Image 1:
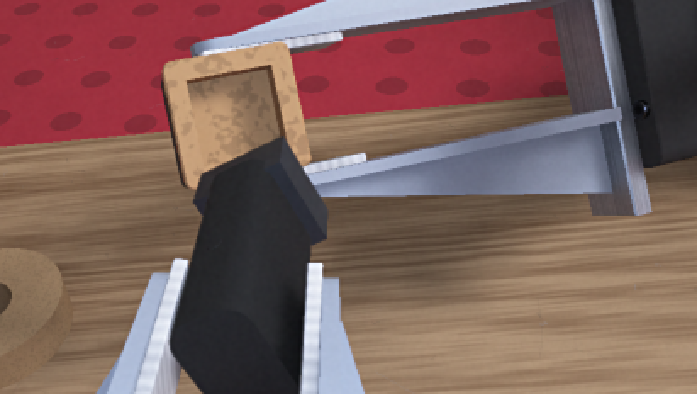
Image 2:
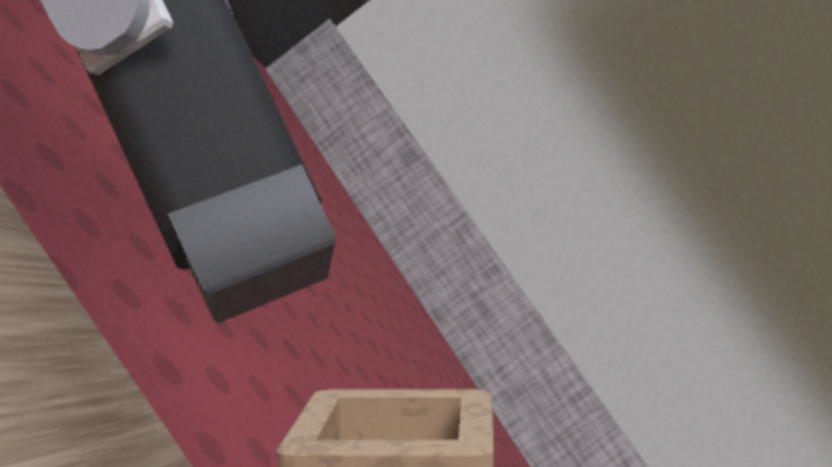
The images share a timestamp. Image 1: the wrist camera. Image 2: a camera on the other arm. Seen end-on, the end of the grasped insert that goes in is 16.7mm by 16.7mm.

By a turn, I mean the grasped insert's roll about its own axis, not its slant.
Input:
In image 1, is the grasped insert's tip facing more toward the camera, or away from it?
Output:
away
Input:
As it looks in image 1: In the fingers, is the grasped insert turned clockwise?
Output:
no
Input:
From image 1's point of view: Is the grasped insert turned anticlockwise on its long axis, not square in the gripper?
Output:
yes
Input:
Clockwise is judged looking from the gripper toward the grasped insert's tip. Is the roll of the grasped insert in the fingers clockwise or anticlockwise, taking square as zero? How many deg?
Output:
anticlockwise, 29°
